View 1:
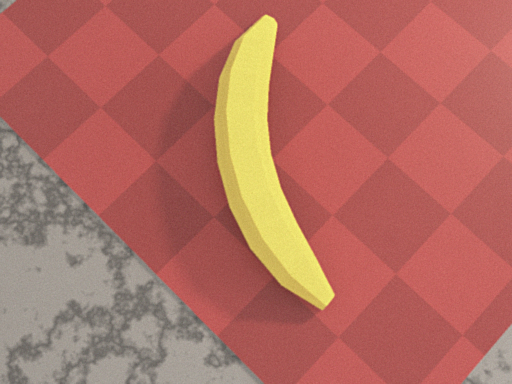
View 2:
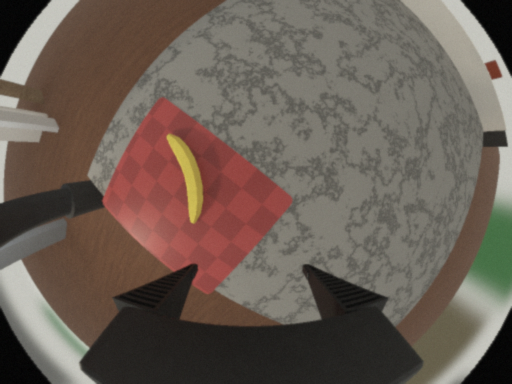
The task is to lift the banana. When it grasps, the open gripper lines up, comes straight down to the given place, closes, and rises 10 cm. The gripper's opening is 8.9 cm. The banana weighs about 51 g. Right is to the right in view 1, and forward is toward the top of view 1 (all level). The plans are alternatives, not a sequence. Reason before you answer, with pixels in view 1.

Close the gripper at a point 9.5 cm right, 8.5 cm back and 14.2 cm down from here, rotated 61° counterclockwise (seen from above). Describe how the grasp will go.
Open fingertips: (213, 237) and (315, 96)
Their height above the table: 0.7 cm
Way in: clear.
The fingers overlap it by 1.6 cm from their tips.
Width at the pads: 3.6 cm
Once gripped, the pads press on it about 10° from head-on.
Weight: about 51 g
Center of mass: (257, 156), 1.6 cm horizontally from the middle of where it's gripped
The pads can hold that.
Answer: It's held firmly, and lifts cleanly.

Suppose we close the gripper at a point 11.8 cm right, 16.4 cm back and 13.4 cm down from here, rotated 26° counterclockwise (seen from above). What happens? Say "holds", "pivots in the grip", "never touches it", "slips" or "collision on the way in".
Open fingertips: (225, 361) and (408, 293)
Their height above the table: 1.5 cm
Way in: clear.
Between the pads: nothing. They close 1.8 cm to the side of it.
Answer: never touches it

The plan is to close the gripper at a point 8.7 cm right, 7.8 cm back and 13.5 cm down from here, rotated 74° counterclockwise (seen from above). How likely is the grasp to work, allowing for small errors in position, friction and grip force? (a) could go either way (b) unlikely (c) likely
Open fingertips: (215, 230) and (284, 69)
Their height above the table: 1.4 cm
Way in: clear.
The fingers overlap it by 0.9 cm from their tips.
They meet a corner or a slope.
That's too steep for friction to hold.
Answer: b

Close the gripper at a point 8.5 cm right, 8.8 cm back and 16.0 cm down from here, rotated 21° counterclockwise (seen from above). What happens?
Open fingertips: (163, 201) and (327, 158)
Their height above the table: -1.2 cm
Way in: a finger hits the table at (161, 202).
Answer: A finger hits the table on the way in.

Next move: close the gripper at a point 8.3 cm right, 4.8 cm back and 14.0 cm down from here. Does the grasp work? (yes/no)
Open fingertips: (156, 85) and (330, 102)
Their height above the table: 0.8 cm
Way in: clear.
The fingers overlap it by 1.4 cm from their tips.
Width at the pads: 2.5 cm
Once gripped, the pads press on it head-on.
Weight: about 51 g
Center of mass: (257, 156), 3.5 cm horizontally from the middle of where it's gripped
The pads can hold that.
Answer: yes

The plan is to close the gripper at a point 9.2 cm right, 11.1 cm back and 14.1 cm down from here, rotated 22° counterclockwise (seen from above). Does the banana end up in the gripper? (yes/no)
Open fingertips: (172, 240) and (348, 190)
Their height above the table: 0.8 cm
Way in: clear.
The fingers overlap it by 1.5 cm from their tips.
Width at the pads: 2.6 cm
Once gripped, the pads press on it about 5° from head-on.
Weight: about 51 g
Center of mass: (257, 156), 2.9 cm horizontally from the middle of where it's gripped
The pads can hold that.
Answer: yes

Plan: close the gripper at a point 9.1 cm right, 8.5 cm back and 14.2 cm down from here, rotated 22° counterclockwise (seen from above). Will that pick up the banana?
Open fingertips: (172, 189) and (344, 141)
Their height above the table: 0.7 cm
Way in: clear.
The fingers overlap it by 1.5 cm from their tips.
Width at the pads: 2.5 cm
Once gripped, the pads press on it head-on.
Weight: about 51 g
Center of mass: (257, 156), 0.6 cm horizontally from the middle of where it's gripped
The pads can hold that.
Answer: Yes
